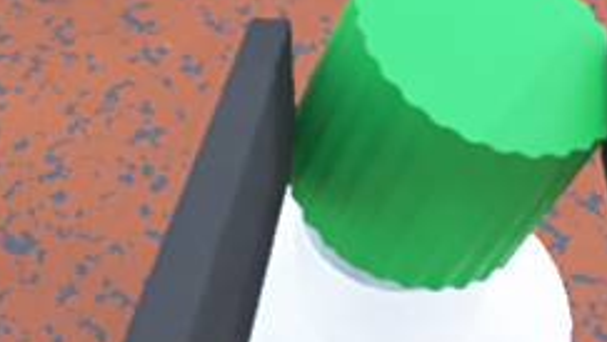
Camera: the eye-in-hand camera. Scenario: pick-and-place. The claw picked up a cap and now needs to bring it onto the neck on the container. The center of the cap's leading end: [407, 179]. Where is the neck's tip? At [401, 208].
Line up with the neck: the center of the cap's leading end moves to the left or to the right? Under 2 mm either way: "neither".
neither

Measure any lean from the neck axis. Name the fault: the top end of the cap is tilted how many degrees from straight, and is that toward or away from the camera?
2 degrees away from the camera

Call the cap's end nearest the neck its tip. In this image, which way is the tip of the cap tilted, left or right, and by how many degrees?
Left, 16 degrees

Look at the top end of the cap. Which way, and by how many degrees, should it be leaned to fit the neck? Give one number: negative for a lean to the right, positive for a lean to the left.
+16°

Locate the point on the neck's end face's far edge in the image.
[412, 133]

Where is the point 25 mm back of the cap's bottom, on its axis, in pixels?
[484, 55]

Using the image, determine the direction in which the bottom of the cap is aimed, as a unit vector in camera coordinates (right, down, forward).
[-0.38, 0.64, 0.67]

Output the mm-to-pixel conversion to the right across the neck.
7.3

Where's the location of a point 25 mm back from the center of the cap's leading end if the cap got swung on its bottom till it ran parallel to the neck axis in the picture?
[427, 47]

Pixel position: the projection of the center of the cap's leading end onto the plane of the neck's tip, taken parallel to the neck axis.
[403, 208]

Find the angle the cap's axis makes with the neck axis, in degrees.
16°
